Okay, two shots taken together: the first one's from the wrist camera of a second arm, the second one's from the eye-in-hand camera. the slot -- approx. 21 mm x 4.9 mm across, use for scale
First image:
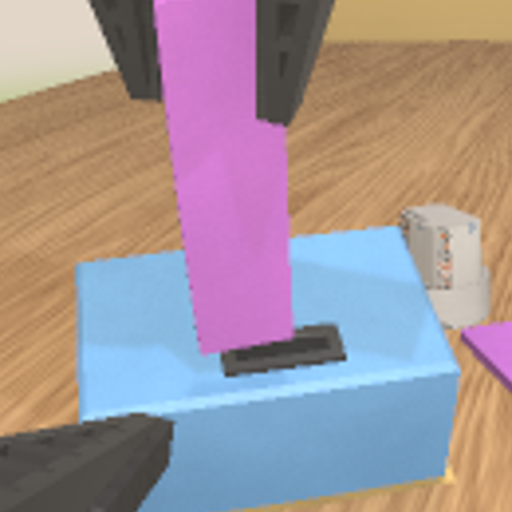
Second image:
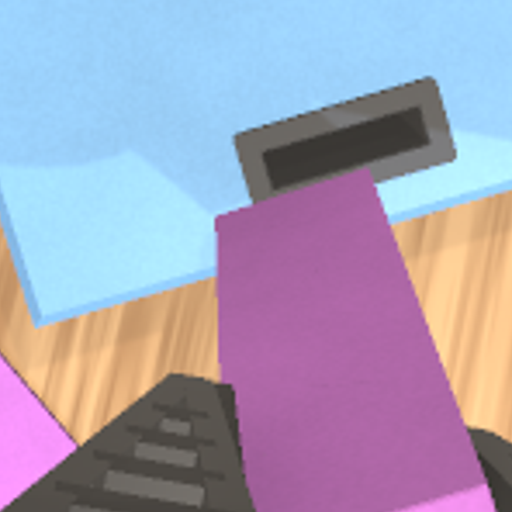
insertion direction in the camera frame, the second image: [0.00, -0.12, 0.99]
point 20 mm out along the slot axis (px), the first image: (279, 277)

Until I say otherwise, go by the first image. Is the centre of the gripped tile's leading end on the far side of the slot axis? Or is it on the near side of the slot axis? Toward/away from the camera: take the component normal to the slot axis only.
near side

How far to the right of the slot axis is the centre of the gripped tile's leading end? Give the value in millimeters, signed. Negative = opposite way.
-7.8

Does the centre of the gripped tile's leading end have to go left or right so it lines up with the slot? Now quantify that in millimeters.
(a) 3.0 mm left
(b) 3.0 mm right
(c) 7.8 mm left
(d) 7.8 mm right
d
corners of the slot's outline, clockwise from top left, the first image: (233, 345), (325, 333), (329, 348), (236, 360)
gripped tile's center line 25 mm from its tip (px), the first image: (237, 256)
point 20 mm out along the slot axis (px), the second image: (362, 173)
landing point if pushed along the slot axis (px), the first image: (247, 364)

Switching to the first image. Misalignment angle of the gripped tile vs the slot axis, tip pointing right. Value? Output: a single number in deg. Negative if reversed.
+2

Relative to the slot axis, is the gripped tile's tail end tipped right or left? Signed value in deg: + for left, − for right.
+2
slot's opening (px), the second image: (345, 148)
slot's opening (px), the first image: (281, 346)

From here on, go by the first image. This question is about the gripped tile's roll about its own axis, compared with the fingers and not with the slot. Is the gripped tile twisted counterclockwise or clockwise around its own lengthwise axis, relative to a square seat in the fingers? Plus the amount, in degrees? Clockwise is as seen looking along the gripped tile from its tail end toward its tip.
30 degrees counterclockwise
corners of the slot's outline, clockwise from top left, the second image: (262, 153), (418, 107), (428, 143), (273, 188)
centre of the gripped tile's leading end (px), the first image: (245, 340)
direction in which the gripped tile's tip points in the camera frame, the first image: [-0.07, 0.67, 0.74]
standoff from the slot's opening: 7.3 mm
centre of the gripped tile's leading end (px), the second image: (296, 206)
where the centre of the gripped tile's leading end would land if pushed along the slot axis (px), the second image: (292, 195)

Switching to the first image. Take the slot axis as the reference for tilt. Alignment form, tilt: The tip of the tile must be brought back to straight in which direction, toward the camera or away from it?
The tip must be brought back 6° toward the camera.

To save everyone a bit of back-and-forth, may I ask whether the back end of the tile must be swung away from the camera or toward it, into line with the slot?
Away
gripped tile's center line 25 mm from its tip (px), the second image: (309, 274)

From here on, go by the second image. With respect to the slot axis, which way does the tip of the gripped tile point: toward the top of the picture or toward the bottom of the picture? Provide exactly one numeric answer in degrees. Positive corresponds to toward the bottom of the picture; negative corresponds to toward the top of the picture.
-7

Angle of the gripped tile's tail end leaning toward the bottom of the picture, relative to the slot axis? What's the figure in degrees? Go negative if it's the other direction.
+7
